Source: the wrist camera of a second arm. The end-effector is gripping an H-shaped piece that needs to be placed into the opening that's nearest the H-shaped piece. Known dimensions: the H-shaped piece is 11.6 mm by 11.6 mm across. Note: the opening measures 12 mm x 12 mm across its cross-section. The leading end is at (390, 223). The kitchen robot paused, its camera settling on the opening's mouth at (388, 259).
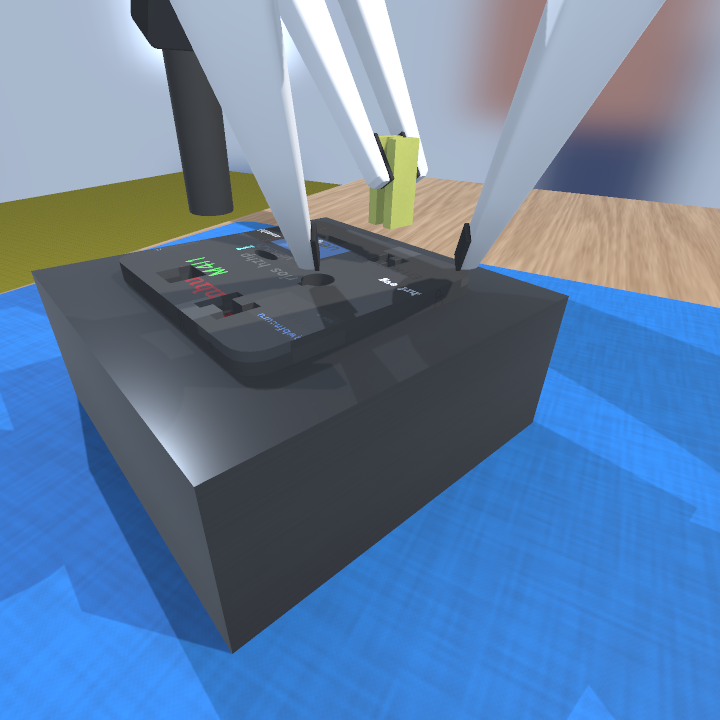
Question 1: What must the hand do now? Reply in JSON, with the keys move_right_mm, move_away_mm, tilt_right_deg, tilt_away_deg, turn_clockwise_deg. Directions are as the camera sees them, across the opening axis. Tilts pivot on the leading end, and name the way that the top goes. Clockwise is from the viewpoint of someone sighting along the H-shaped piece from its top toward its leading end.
{"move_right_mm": 0.0, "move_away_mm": 0.0, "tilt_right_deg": 0, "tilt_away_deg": 0, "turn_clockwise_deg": 0}
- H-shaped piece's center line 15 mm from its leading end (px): (392, 181)
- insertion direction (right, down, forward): [-0.02, 0.85, 0.52]
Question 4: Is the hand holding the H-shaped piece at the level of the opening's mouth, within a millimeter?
no
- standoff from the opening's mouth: 14 mm
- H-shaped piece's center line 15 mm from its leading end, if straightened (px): (392, 181)
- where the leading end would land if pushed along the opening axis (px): (388, 259)
